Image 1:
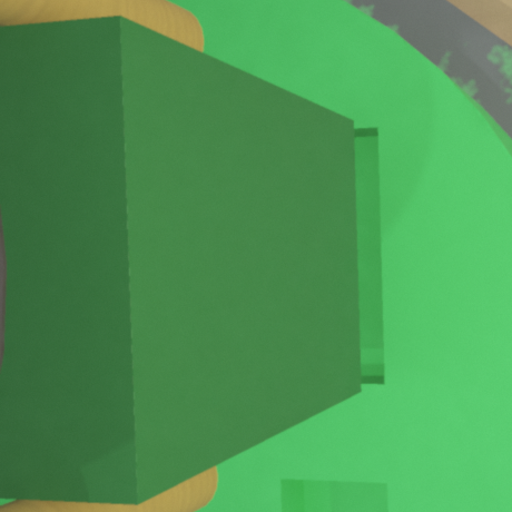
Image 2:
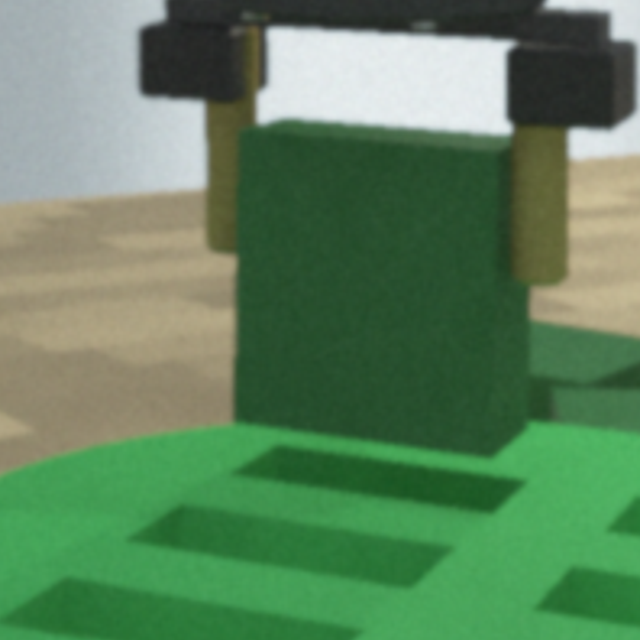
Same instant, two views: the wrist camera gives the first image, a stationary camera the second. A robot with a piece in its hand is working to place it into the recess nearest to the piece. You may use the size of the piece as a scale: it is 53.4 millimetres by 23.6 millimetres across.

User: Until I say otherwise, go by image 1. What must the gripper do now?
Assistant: It's lined up and straight, so slide it straight in.

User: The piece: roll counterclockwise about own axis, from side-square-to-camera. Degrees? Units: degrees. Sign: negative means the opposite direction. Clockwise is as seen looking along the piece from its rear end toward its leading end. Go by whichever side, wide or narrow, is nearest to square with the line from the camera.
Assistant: 0
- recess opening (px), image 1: [326, 257]
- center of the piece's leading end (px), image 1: [302, 258]
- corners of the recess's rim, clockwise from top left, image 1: [270, 133], [378, 127], [384, 384], [277, 383]
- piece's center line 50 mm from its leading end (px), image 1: [94, 262]
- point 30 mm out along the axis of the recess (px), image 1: [242, 259]
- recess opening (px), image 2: [379, 477]
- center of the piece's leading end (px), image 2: [379, 426]
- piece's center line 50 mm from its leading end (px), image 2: [385, 172]
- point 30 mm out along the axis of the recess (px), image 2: [381, 325]
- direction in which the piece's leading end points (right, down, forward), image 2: [-0.02, 1.00, 0.02]
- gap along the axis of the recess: 10 mm
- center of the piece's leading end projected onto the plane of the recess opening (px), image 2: [379, 477]
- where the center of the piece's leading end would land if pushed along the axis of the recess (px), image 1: [326, 257]
